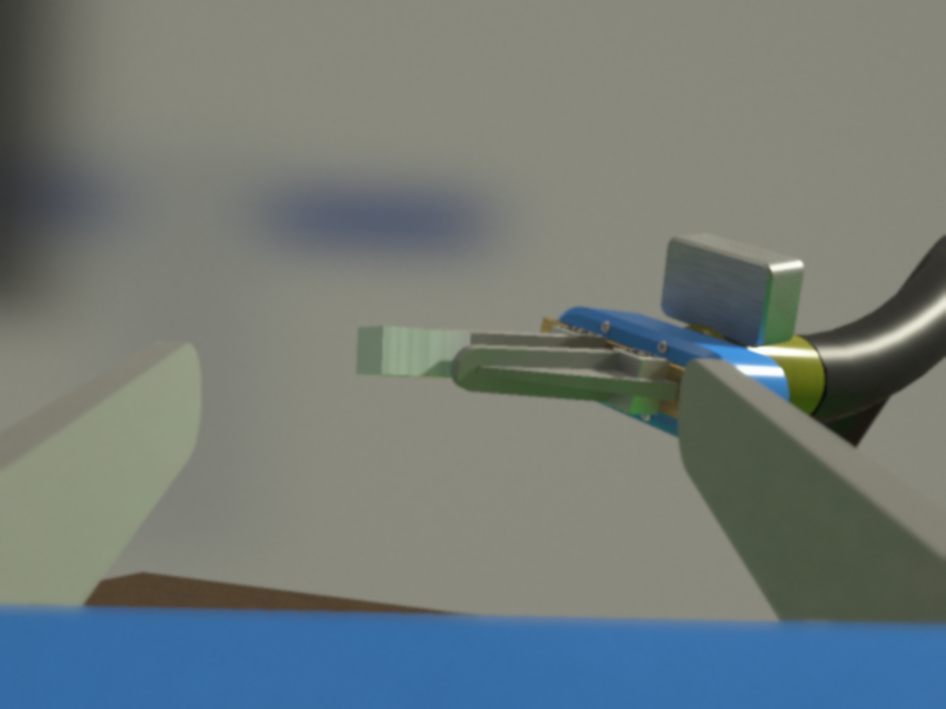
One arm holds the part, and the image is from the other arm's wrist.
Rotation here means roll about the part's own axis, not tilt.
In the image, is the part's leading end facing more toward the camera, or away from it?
Toward
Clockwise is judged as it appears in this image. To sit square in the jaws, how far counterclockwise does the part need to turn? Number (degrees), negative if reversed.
-16
